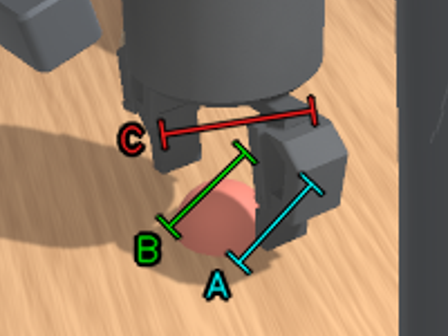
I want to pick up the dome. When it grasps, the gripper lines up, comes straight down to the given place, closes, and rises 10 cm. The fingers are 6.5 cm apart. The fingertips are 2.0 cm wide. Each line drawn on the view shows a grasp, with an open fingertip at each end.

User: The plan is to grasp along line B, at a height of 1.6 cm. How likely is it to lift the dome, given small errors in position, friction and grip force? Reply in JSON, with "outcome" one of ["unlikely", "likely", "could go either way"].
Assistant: {"outcome": "unlikely"}
